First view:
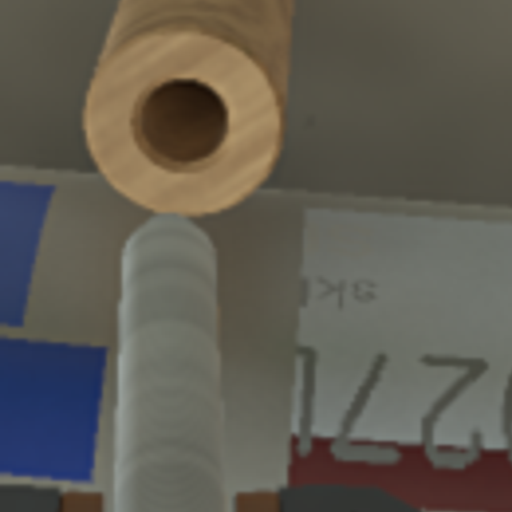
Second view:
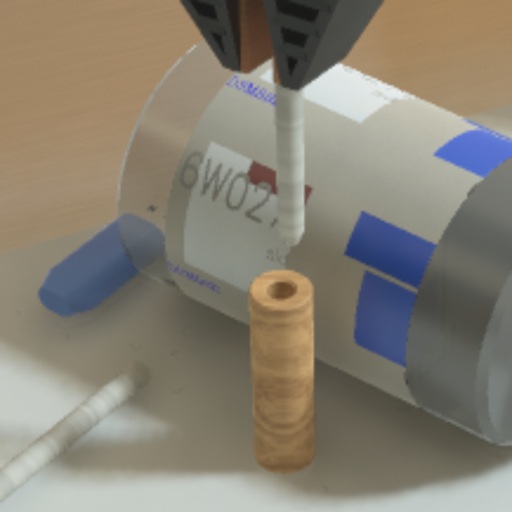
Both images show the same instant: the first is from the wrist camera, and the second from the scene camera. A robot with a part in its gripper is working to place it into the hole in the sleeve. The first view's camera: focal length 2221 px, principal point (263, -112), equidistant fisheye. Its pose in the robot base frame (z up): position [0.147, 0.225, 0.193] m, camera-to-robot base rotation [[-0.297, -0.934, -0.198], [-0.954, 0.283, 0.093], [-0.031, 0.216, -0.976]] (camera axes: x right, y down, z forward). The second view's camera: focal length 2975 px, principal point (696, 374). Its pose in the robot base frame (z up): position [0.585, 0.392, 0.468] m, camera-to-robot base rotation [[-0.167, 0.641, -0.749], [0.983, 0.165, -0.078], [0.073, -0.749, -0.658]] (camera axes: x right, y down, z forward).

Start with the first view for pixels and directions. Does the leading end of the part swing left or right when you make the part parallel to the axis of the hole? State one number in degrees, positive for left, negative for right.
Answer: -5.1

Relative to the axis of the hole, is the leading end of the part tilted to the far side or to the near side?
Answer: near side

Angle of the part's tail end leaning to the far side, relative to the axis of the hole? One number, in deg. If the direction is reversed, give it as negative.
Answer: +5.5

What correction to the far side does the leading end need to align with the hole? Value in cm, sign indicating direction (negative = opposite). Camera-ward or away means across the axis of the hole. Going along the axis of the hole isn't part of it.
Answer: -0.40

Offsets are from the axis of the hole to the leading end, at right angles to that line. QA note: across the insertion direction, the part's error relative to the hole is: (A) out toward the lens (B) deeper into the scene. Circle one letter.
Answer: B
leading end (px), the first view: (169, 234)
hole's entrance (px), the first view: (184, 123)
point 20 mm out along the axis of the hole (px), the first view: (162, 229)
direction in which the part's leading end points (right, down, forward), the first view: [-0.04, -0.32, 0.95]
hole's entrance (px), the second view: (280, 288)
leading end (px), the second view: (291, 241)
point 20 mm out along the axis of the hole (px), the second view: (279, 216)
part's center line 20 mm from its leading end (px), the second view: (290, 160)
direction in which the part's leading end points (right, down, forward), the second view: [-0.06, 0.83, 0.55]
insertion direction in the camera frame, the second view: [-0.07, 0.75, 0.66]
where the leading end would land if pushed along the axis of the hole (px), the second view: (292, 279)
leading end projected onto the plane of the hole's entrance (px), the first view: (180, 178)
